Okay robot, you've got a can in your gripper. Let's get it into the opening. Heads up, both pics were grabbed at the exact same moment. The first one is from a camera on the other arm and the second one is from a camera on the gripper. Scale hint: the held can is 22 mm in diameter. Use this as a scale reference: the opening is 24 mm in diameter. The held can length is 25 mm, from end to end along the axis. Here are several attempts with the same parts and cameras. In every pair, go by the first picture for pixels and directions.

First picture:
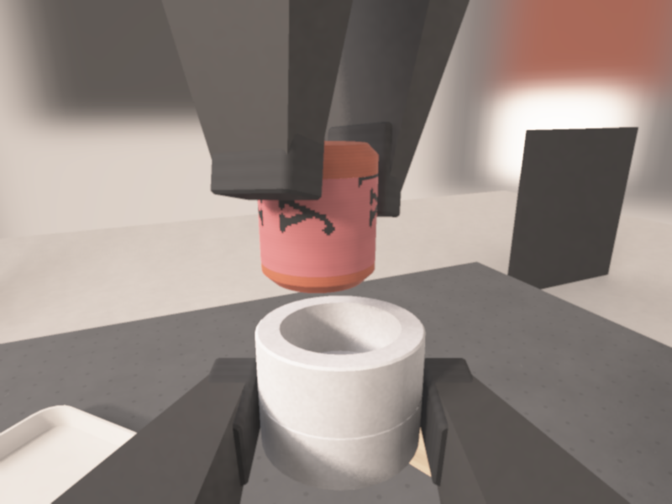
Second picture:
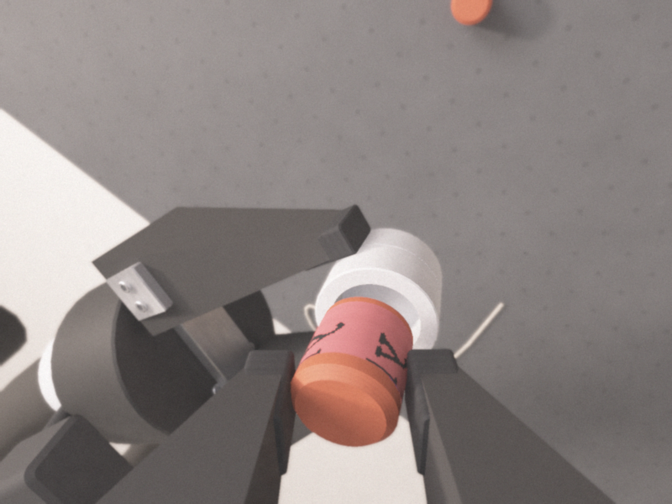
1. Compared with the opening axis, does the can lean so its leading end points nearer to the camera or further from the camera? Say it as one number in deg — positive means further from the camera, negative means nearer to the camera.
2
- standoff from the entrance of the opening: 9.5 mm

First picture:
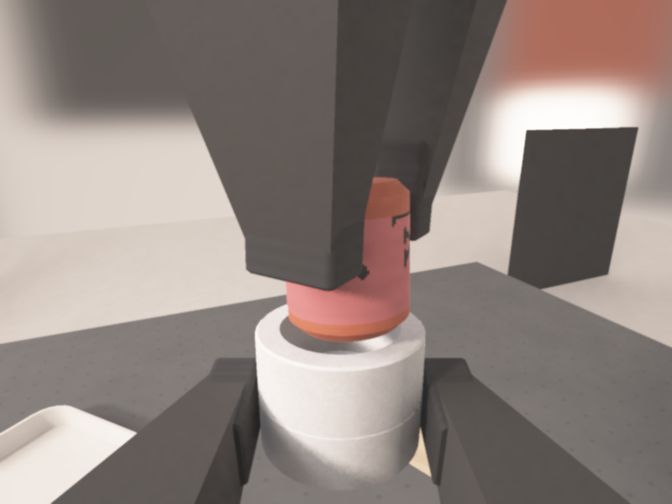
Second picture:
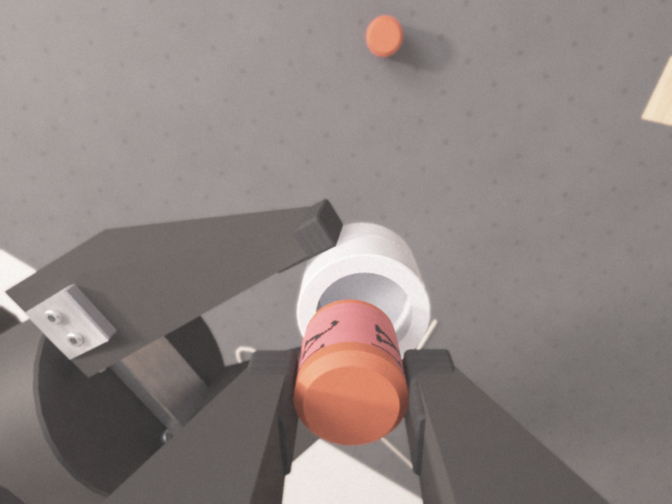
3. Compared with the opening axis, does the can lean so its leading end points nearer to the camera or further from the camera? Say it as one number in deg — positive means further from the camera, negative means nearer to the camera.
-1
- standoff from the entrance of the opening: 3.2 mm

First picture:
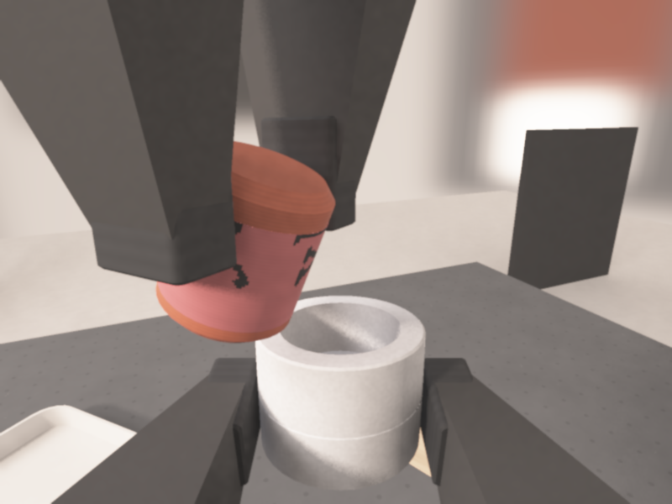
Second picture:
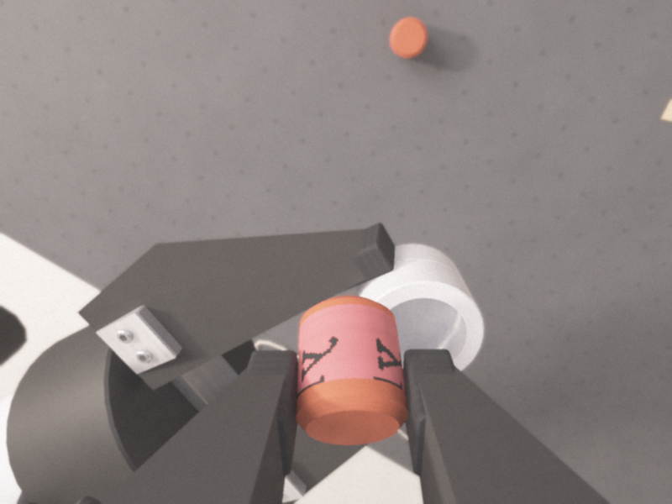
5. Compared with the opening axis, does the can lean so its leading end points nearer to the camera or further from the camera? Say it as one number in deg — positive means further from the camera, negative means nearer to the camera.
13
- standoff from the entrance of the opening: 8.5 mm

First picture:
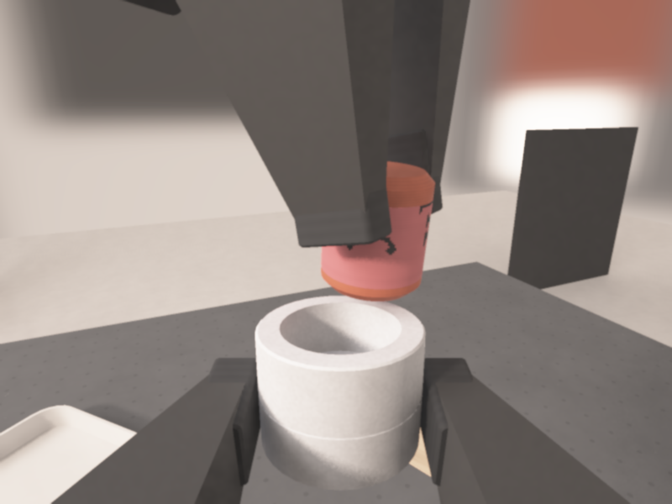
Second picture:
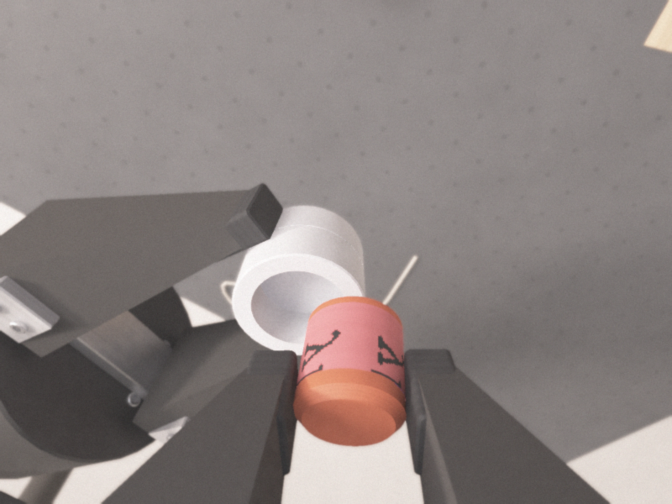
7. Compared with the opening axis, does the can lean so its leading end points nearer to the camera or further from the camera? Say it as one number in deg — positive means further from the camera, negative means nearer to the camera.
7
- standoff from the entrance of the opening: 4.8 mm
